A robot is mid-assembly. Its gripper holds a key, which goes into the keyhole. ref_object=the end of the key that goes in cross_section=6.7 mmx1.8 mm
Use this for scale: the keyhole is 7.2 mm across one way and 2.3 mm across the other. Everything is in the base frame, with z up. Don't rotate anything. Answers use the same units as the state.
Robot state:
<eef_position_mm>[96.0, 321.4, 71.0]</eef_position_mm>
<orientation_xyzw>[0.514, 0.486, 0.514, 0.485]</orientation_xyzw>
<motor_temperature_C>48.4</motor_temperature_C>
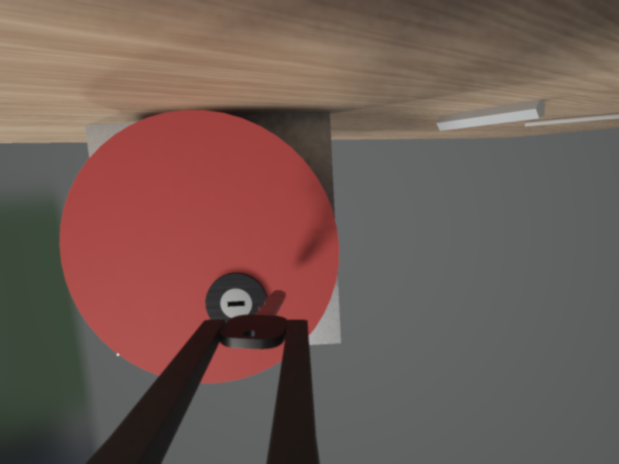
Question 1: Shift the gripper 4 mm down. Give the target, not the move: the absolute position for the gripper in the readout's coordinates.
[96.0, 321.4, 67.0]
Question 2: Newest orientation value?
[0.514, 0.486, 0.514, 0.485]
